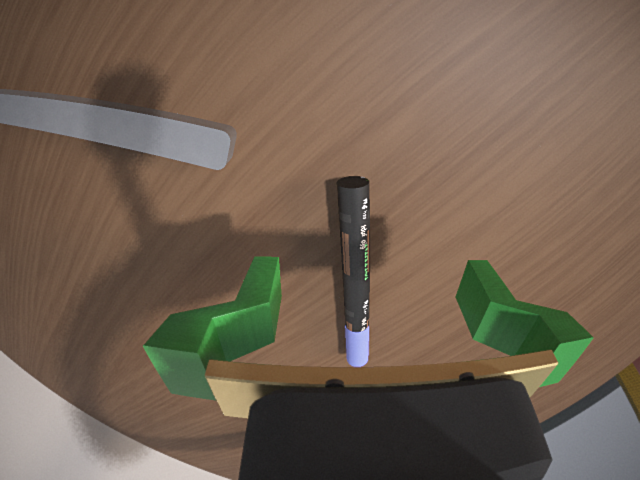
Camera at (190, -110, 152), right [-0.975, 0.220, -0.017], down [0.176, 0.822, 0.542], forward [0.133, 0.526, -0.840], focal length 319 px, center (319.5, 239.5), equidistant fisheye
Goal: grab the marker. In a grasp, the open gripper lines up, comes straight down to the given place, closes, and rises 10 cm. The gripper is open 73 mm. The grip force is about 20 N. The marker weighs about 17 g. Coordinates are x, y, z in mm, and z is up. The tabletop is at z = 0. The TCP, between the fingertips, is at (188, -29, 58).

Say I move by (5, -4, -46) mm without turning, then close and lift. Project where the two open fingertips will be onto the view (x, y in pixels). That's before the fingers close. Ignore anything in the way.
(279, 215) and (422, 219)

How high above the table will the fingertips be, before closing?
13 mm

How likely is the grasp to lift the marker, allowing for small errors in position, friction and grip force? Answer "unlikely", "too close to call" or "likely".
too close to call

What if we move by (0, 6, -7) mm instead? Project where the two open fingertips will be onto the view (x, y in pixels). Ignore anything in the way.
(286, 278) and (455, 280)

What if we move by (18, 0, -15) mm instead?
(246, 261) and (412, 265)

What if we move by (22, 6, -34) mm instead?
(250, 250) and (397, 253)

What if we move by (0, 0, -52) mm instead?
(292, 213) and (429, 217)

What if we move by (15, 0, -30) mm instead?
(258, 241) and (411, 244)

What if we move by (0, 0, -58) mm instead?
(293, 208) and (426, 212)

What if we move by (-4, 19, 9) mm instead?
(302, 324) and (473, 322)
